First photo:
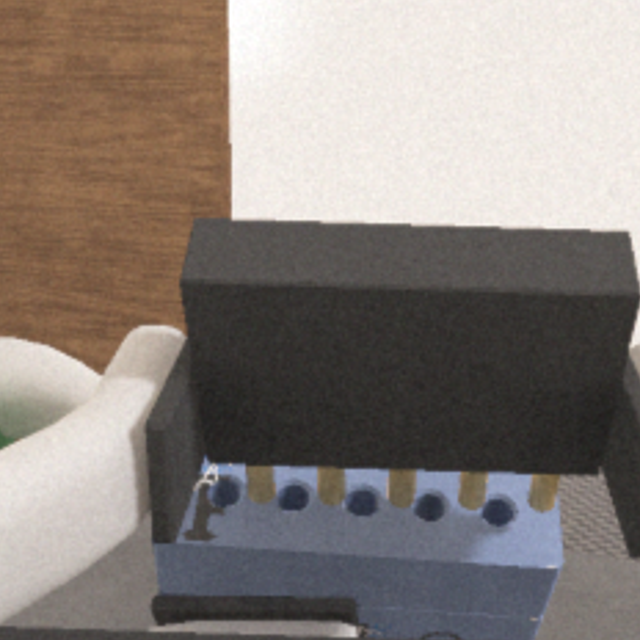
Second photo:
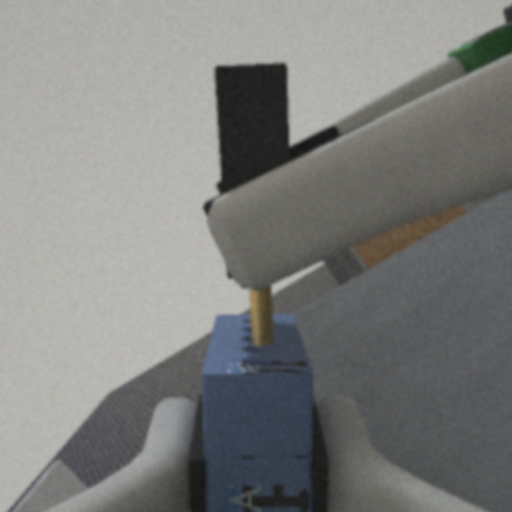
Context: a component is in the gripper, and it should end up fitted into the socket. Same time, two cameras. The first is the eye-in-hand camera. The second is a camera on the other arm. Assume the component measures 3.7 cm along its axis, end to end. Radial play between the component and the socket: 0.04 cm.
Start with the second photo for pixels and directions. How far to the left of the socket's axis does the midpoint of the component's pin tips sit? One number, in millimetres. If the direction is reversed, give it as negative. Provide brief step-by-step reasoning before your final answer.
Leading end at (260, 317), socket at (255, 338)
Gap along the axis ≈ 2.7 mm
Pushed straight in, it lands at (261, 332)
Its miss has a component of 5.4 px right
Scale that way ≈ 6.07 px/mm
Offset = 5.4 / 6.07 = 0.9 mm
Answer: -0.9
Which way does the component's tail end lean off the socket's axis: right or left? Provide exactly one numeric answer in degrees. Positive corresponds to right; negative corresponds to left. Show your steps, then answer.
Leading end at (260, 317)
30 mm back along its center line: (251, 125)
If it were straight, that would be at (259, 126)
The difference has a component of 7.3 px left
At about 6.48 px/mm, that's 7.3 / 6.48 = 1.1 mm
Its tail end leans asin(1.1 / 30) = 2° that way, so its leading end points right
Answer: -2
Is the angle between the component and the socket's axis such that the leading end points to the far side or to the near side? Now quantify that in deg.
far side, 4°
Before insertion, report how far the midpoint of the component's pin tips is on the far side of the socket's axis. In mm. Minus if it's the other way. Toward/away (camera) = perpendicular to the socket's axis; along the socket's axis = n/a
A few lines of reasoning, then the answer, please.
The second photo: leading end at (260, 317), socket at (255, 338)
The first photo: leading end at (401, 496), socket at (361, 500)
Let g be the gap along the axis, d the offset away from the second photo's camera, and s the offset to the right in the second photo
s ≈ 0.9 mm
In the second photo it looks 3.5 mm out along the axis: 0.98 g + 0.2 d = 3.5
In the first photo it looks 4.5 mm across the axis (right is positive): 1.0 d + 0.04 s = 4.5
Solving: g = 2.7 mm, d = 4.5 mm
Answer: +4.5
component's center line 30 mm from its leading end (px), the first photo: (409, 307)
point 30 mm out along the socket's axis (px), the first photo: (381, 326)
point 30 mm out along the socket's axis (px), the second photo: (253, 142)
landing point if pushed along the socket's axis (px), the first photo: (399, 510)
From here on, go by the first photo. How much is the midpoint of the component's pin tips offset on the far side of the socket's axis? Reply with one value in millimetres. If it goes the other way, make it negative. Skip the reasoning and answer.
-0.6
